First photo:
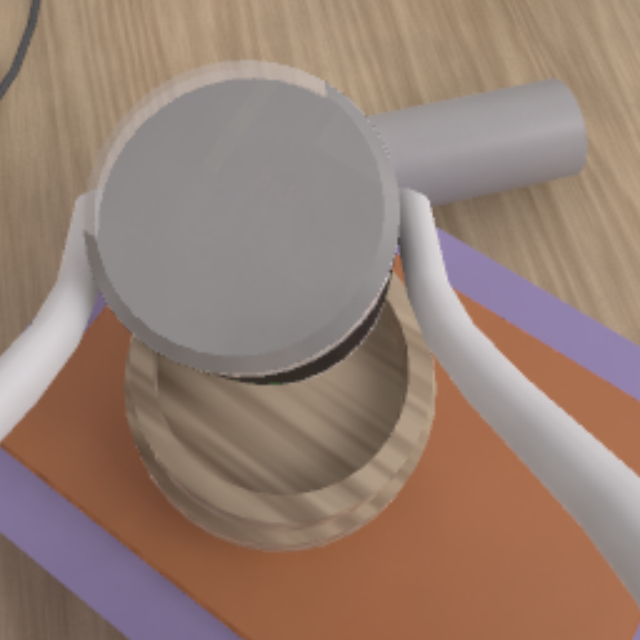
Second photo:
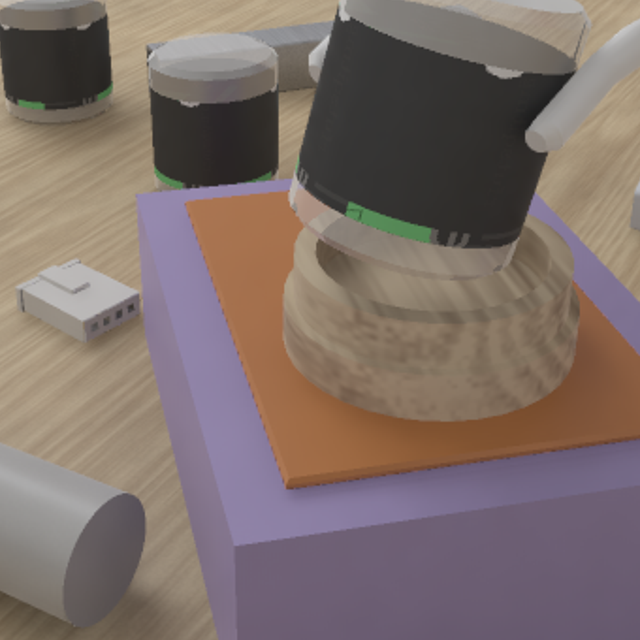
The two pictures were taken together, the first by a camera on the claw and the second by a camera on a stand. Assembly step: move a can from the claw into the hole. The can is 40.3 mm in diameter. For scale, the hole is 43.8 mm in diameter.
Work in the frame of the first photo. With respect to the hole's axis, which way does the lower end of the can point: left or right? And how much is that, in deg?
Right, 5°
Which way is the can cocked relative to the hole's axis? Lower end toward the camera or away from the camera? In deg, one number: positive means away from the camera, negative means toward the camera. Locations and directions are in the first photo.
+14
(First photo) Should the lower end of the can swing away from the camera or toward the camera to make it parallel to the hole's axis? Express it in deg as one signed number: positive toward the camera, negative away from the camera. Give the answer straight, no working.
+14
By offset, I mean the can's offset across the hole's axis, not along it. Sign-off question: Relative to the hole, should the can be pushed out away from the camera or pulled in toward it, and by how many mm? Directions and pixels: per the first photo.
In toward the camera, 13.4 mm
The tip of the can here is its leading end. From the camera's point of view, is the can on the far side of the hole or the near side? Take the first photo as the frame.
The far side
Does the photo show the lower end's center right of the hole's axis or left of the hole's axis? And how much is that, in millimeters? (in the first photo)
Left, 2.7 mm
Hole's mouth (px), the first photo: (281, 358)
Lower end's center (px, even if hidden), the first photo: (271, 263)
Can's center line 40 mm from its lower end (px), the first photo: (242, 215)
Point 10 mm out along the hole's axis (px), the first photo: (282, 340)
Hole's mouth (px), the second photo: (432, 251)
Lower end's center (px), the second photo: (396, 233)
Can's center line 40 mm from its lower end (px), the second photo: (463, 13)
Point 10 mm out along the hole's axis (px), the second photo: (435, 203)
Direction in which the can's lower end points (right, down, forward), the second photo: [-0.23, 0.90, 0.38]
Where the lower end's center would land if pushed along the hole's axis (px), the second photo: (394, 280)
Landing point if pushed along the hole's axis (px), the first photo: (270, 283)
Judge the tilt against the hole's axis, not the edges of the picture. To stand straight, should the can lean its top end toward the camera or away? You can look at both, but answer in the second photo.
toward
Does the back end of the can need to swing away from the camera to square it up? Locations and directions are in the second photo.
No
